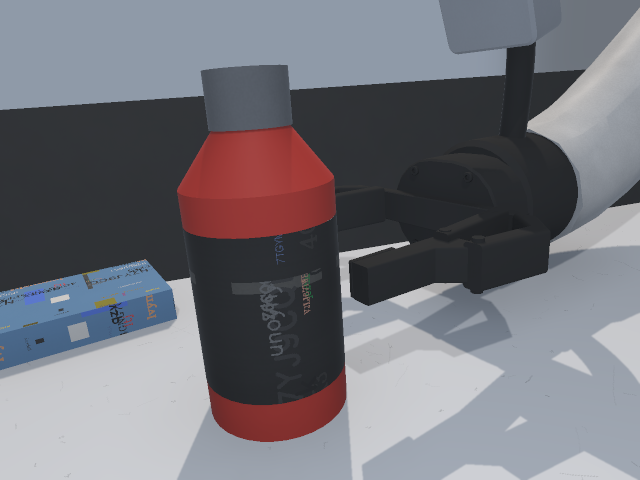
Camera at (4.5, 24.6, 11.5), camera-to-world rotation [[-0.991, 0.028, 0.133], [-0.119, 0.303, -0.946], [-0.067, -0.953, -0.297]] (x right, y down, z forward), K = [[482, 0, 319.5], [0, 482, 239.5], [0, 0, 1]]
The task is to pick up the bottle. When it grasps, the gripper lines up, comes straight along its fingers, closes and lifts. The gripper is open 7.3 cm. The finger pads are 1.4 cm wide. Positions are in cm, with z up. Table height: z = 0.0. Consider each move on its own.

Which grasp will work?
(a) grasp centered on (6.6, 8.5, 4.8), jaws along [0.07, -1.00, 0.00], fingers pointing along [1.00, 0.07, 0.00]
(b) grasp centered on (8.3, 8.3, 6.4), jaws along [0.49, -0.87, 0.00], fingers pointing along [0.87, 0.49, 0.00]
(b)

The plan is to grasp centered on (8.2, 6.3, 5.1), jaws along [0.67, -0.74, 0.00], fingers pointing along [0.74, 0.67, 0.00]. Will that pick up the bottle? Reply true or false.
false

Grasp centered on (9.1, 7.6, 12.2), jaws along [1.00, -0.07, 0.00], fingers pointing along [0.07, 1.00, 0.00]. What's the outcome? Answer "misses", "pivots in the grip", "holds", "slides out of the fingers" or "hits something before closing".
slides out of the fingers

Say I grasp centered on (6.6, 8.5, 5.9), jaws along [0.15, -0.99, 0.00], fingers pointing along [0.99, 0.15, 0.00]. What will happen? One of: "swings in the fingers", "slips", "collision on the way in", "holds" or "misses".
slips

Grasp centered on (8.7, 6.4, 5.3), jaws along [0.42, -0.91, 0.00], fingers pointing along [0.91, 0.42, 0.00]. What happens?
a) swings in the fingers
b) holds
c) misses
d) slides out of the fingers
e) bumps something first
e
